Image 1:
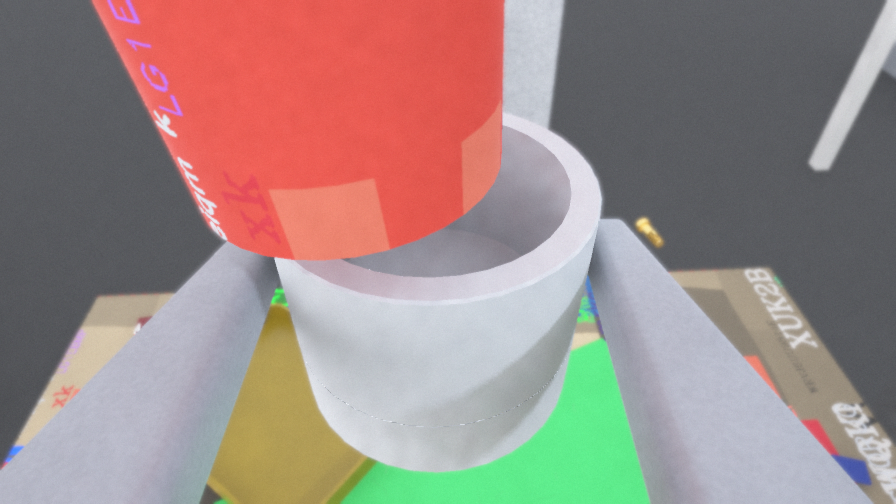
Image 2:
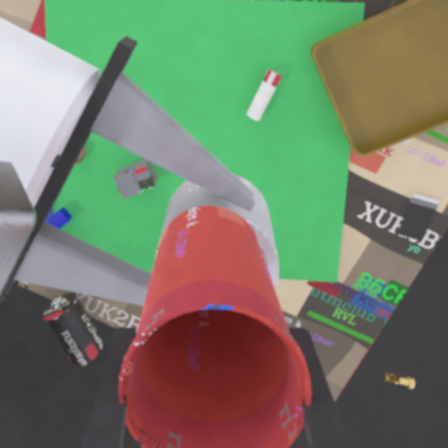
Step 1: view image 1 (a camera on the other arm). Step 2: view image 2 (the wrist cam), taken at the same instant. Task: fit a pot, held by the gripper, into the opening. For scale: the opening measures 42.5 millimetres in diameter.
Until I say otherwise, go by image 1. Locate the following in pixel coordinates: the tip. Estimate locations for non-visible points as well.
(352, 161)
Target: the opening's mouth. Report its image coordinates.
(432, 181)
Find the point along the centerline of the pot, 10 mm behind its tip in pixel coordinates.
(336, 90)
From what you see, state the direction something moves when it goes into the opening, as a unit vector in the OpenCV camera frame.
[0.01, 0.74, 0.68]
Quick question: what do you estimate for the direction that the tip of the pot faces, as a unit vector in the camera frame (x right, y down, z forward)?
[0.08, 0.75, 0.66]
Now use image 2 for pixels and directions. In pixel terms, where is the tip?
(209, 254)
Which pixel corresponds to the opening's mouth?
(216, 270)
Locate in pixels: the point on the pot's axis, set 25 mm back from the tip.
(210, 292)
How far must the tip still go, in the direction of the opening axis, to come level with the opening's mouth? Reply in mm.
9.2 mm
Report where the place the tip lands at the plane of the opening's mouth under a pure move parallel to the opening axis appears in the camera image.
(209, 241)
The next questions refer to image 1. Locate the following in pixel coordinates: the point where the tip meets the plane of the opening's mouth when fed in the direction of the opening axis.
(360, 216)
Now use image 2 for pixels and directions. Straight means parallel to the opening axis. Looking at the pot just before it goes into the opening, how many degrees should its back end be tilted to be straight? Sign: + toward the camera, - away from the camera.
-3.5°
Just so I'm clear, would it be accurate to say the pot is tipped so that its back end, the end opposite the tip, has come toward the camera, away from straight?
Yes
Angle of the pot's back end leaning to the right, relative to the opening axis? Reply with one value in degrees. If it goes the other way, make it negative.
2.9
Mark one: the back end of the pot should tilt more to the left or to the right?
left
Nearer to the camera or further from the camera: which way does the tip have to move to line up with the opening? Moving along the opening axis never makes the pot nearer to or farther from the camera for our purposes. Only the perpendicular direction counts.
further
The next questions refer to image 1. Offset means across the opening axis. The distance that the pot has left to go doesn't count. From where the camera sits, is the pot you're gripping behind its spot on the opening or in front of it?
In front
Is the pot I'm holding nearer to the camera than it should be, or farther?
It's nearer than it should be.
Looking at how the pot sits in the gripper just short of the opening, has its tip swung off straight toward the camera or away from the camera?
Its tip has swung 1.6° toward the camera.
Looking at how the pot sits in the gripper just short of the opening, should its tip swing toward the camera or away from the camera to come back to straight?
Its tip should swing 1.6° away from the camera.
